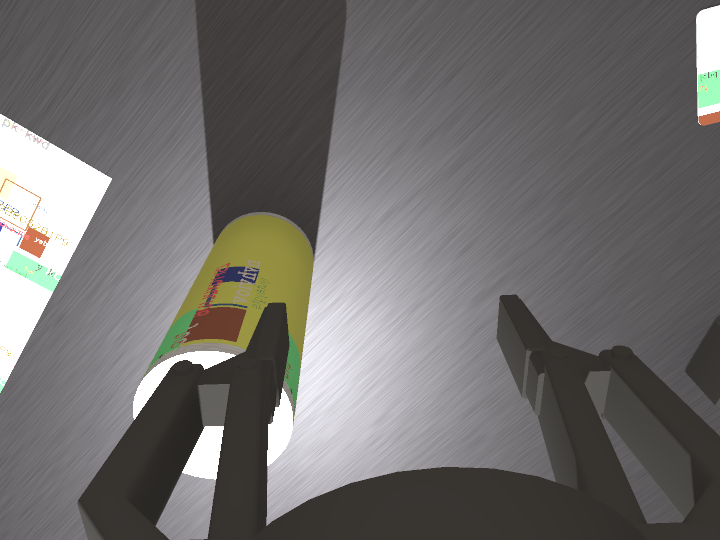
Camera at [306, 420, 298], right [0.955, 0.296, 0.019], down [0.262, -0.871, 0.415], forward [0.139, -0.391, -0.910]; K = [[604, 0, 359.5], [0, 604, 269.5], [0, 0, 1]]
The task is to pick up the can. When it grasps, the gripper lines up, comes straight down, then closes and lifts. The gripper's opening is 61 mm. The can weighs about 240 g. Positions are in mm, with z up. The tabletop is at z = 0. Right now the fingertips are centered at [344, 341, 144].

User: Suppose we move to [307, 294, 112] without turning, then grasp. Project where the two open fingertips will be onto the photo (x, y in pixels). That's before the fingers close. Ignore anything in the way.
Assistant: [163, 364] and [332, 358]

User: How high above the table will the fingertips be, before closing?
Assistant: 112 mm

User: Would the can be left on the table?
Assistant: Yes.

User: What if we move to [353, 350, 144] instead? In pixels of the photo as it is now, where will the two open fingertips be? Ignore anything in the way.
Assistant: [328, 308] and [540, 301]

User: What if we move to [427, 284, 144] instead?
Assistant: [479, 522] and [654, 516]

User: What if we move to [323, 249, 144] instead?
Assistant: [161, 533] and [338, 527]

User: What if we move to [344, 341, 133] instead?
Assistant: [291, 307] and [489, 300]

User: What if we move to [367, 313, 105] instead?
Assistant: [338, 352] and [501, 346]

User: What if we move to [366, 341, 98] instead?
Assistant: [358, 276] and [525, 271]
